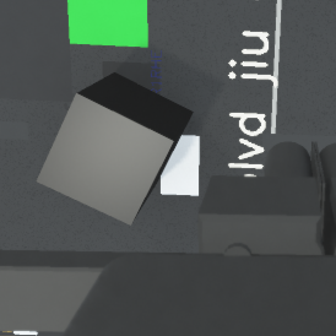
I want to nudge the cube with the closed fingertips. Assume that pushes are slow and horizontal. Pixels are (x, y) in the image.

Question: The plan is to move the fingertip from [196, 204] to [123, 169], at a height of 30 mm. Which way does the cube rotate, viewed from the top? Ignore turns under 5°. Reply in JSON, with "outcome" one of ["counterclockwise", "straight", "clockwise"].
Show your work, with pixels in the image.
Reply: In the image, it goes mostly left.
The center of mass is at [122, 143].
The push's line passes below the center of mass.
Pushing left, below the center of mass, turns it clockwise.
Answer: {"outcome": "clockwise"}
